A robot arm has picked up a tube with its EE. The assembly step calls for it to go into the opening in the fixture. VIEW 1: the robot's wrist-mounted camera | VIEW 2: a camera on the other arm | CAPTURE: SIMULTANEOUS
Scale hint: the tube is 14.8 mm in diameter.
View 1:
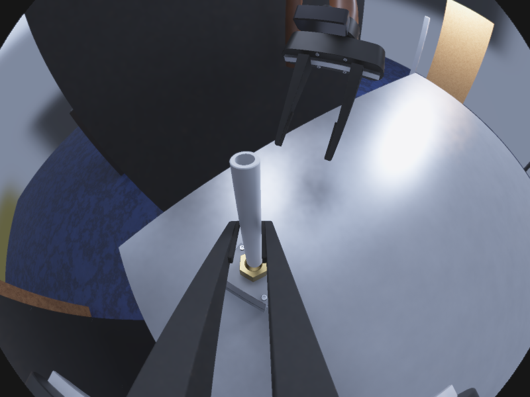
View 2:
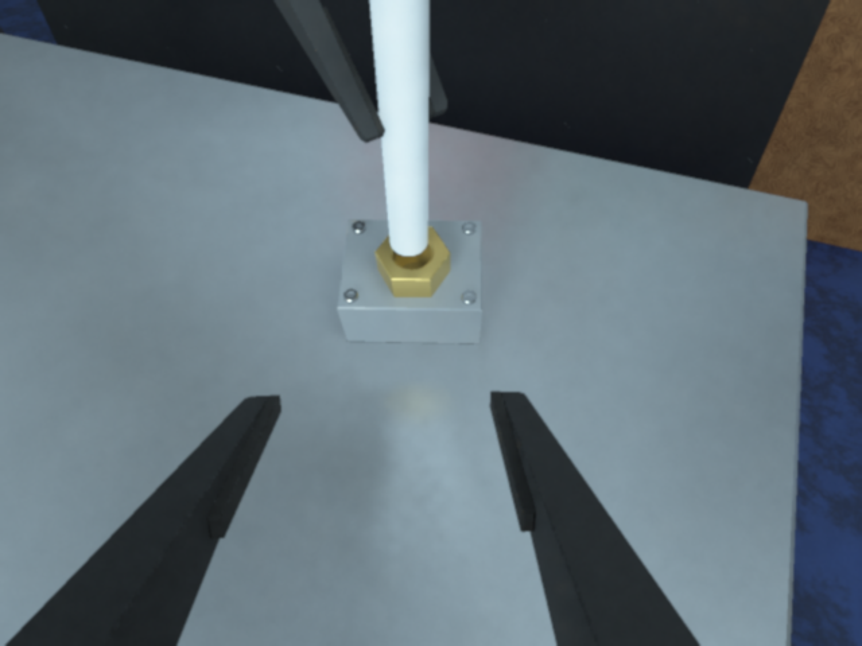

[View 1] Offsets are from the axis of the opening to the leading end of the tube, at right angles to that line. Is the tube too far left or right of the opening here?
right

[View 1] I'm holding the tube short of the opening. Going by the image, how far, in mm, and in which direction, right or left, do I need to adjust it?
1 mm, left
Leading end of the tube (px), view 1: (254, 260)
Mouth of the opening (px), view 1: (253, 263)
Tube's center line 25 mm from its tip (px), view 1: (253, 248)
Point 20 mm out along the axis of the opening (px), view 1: (253, 254)
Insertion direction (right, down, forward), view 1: [-0.05, 0.69, 0.73]
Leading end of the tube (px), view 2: (408, 240)
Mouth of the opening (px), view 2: (412, 251)
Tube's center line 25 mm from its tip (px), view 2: (407, 197)
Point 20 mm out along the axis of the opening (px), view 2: (409, 220)
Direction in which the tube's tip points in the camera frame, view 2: [-0.01, 0.50, 0.87]
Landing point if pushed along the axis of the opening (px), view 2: (410, 252)
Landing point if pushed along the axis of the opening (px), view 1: (254, 263)
